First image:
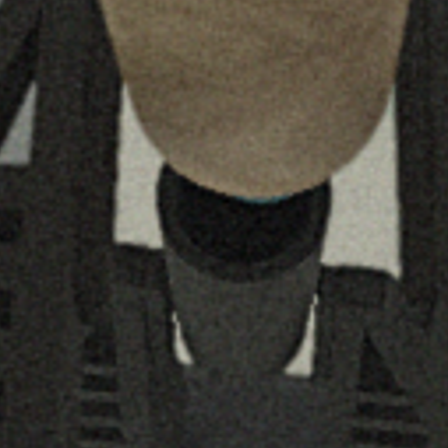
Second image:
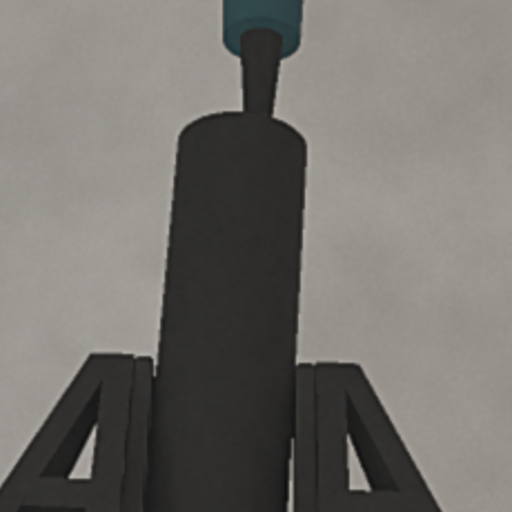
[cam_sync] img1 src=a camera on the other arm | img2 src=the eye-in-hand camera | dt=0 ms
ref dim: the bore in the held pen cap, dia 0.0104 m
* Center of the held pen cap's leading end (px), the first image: [244, 194]
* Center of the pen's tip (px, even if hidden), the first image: [264, 181]
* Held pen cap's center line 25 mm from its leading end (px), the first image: [243, 262]
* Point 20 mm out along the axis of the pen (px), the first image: [267, 240]
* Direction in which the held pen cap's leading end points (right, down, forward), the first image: [0.04, -0.32, -0.95]
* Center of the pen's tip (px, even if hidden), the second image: [257, 130]
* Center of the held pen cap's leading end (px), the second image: [242, 143]
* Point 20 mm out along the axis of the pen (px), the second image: [249, 311]
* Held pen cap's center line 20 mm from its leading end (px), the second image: [229, 327]
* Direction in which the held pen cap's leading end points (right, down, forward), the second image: [0.07, -0.94, 0.33]
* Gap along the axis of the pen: 2 mm
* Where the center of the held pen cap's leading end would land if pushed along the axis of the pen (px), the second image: [243, 126]
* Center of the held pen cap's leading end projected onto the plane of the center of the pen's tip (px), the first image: [243, 187]
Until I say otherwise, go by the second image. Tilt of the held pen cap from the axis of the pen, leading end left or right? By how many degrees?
1.3 deg right
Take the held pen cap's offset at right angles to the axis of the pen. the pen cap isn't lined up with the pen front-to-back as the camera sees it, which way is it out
forward, toward the camera
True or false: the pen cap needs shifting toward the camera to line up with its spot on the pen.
False
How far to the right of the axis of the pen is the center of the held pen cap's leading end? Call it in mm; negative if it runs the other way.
-1
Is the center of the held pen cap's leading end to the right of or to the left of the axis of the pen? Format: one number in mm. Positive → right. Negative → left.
-1
